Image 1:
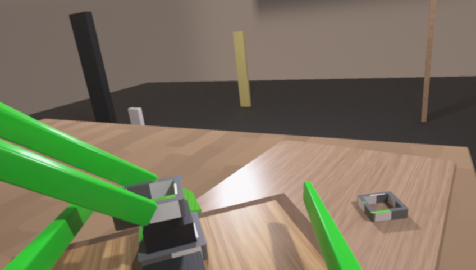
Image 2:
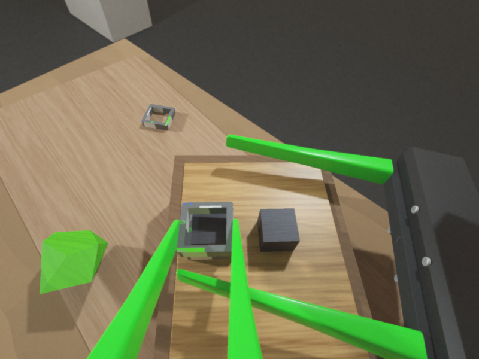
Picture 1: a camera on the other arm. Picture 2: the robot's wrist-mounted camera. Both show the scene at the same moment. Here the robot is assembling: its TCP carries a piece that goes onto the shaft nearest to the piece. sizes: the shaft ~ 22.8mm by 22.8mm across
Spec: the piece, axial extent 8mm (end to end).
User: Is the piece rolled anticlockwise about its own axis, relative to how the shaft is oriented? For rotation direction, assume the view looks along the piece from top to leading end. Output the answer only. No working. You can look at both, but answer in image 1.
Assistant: No

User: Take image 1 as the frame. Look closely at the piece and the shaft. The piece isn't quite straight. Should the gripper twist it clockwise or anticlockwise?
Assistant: anticlockwise

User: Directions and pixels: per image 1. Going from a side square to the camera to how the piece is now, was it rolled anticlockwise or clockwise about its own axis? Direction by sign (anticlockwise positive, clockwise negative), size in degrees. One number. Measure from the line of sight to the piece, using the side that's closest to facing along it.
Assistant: -6

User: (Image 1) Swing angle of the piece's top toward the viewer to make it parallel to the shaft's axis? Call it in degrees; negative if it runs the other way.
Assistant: 4

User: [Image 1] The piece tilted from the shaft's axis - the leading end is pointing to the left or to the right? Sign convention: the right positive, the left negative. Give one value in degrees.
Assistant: -1

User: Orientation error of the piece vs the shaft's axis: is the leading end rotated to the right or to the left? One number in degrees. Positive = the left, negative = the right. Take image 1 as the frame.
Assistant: 1

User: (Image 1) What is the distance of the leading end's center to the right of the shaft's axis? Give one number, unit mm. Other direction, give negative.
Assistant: -5.7

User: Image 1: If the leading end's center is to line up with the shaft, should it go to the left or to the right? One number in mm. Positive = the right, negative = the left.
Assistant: 5.7

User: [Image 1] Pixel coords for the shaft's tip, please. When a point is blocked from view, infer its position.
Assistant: [166, 215]

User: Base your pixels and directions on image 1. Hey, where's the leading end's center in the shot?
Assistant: [152, 208]

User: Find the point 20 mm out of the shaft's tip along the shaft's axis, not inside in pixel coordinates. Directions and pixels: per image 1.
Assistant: [159, 178]

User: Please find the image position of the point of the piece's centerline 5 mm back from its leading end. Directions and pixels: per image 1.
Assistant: [150, 198]

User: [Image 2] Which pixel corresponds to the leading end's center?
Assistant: [207, 231]

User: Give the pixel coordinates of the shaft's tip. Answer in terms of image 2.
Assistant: [210, 225]

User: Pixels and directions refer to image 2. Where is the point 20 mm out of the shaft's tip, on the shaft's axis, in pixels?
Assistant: [208, 211]

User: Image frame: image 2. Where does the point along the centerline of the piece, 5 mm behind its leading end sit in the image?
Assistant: [206, 228]

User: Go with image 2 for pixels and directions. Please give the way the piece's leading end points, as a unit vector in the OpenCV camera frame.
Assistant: [0.01, 0.55, 0.83]

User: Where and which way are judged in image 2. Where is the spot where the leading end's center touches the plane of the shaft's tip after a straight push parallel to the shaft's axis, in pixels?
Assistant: [208, 234]

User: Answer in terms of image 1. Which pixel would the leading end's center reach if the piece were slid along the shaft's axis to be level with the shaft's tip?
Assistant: [154, 217]
